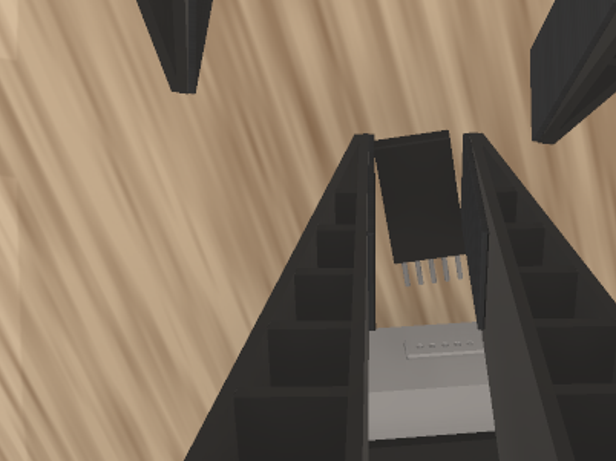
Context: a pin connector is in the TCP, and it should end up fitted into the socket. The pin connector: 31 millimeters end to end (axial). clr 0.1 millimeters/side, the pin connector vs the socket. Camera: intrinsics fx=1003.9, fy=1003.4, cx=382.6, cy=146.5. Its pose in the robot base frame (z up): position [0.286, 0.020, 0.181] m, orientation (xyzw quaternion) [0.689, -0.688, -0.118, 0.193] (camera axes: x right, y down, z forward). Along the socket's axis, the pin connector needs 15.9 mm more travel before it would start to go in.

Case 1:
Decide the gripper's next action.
Tilt the pin connector's tail end 9° to the right, pivoting on its tip. Roll it 5° anticlockwise, as seen from its tail end. Move the pin connector 2 mm to the right and 2 mm further from the camera. Then guide it straight in.

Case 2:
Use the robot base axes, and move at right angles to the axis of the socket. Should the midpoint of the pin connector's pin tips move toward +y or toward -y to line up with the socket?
-y

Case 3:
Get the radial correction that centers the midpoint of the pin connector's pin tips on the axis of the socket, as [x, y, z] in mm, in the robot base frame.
[0.1, -2.6, -1.2]

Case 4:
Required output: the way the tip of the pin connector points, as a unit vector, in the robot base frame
[-0.98, -0.18, 0.00]

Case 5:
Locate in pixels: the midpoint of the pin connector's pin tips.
(434, 281)

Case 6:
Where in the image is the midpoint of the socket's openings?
(444, 344)

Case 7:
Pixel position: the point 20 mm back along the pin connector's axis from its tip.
(419, 191)

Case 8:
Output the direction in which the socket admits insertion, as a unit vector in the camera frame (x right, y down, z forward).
[0.01, 0.90, 0.43]

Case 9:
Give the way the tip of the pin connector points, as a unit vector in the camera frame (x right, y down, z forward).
[0.15, 0.88, 0.44]

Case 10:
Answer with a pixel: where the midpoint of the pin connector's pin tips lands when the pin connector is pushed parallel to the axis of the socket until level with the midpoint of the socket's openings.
(432, 349)

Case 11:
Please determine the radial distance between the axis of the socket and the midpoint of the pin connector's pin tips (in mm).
3
